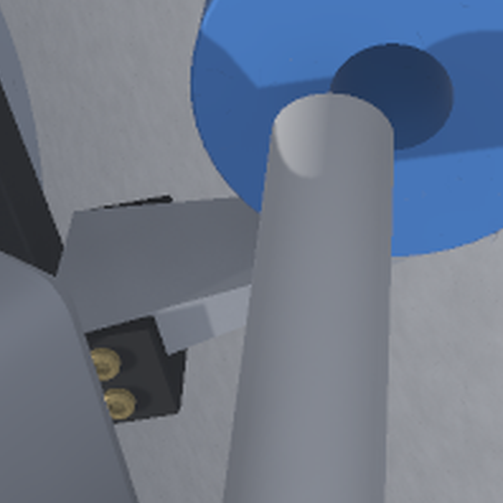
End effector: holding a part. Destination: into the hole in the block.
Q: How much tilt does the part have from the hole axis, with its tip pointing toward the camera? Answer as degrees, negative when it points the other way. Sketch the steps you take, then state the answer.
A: If it were straight, the part would be seen about 33° from end-on
It's seen about 46° from end-on
Its tail end leans 46 - 33 = 13° away from the camera, so its tip points toward the camera
Final answer: +13
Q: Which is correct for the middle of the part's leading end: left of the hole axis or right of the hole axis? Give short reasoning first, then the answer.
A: Tip at [332, 137], hole at [391, 98]
Gap along the axis ≈ 9.5 mm
Pushed straight in, it lands at [333, 99]
Its miss has a component of 57.6 px left
Scale that way ≈ 7.52 px/mm
Offset = 57.6 / 7.52 = 7.7 mm
Final answer: left
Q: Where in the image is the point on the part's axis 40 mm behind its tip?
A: [310, 418]
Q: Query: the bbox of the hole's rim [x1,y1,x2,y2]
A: [328, 43, 453, 150]
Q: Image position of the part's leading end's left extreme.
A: [271, 136]
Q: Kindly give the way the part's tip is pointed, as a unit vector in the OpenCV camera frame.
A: [0.08, -0.68, 0.73]
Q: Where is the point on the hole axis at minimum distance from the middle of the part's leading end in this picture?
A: [393, 136]
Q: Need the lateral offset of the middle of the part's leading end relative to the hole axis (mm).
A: 7.7 mm
